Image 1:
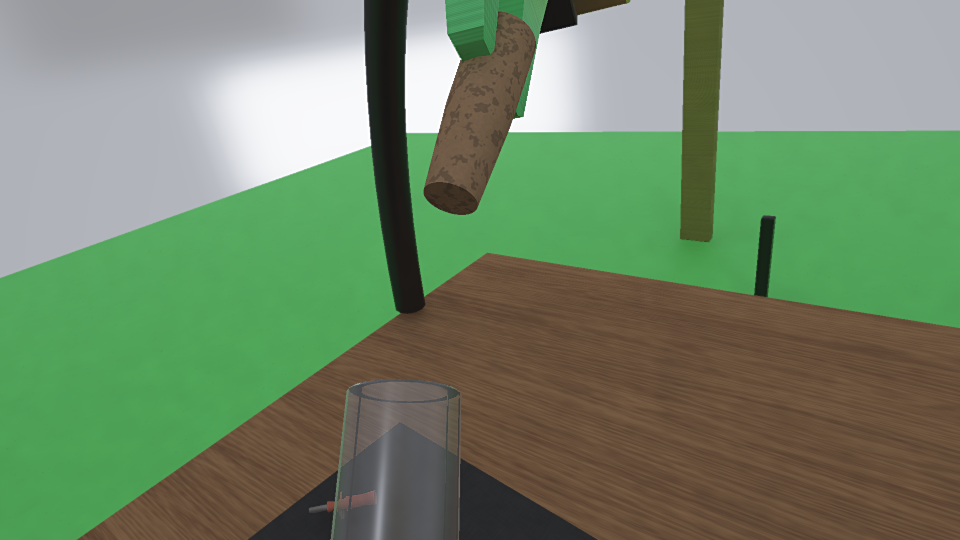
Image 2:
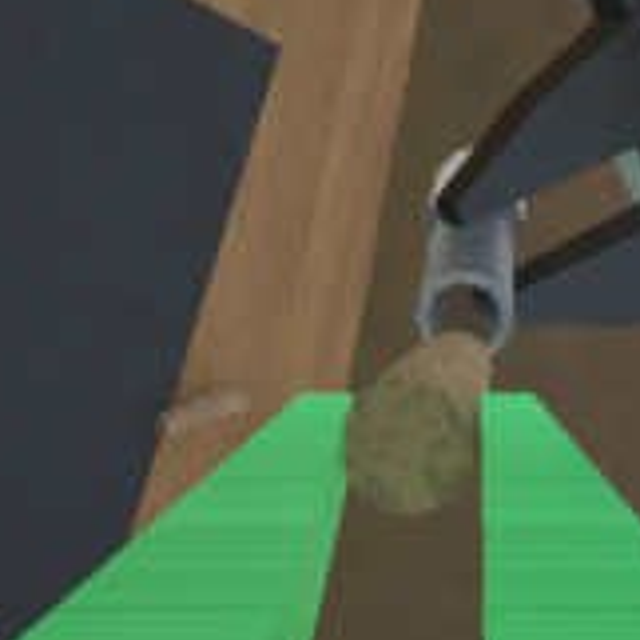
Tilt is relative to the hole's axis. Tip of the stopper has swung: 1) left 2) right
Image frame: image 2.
2

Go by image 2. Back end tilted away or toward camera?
toward

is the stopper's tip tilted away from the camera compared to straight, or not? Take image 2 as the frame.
yes

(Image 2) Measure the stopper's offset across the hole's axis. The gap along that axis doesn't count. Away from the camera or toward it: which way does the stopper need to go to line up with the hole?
away
